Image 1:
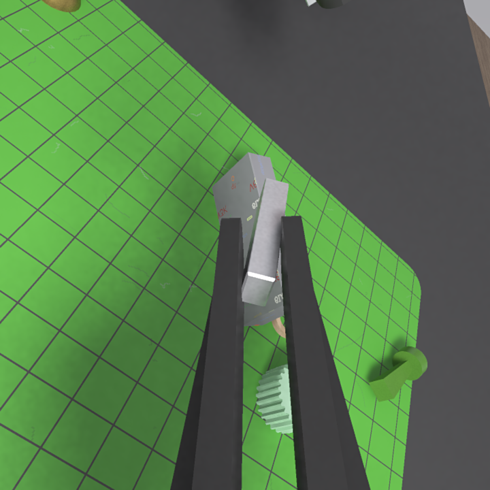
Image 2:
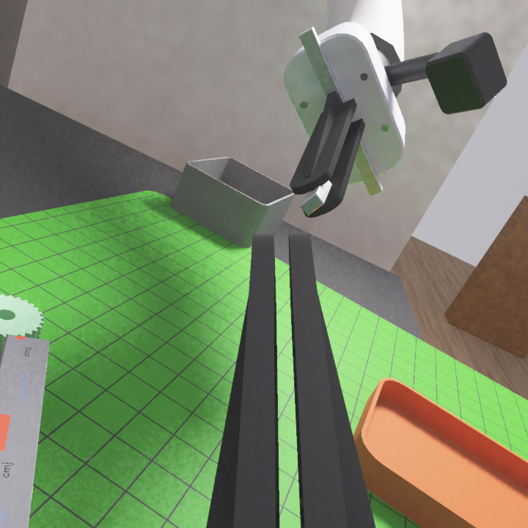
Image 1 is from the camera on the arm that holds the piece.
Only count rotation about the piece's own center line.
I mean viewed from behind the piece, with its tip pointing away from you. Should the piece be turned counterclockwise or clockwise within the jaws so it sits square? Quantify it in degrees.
15° counterclockwise

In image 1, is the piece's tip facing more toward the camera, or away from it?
Away
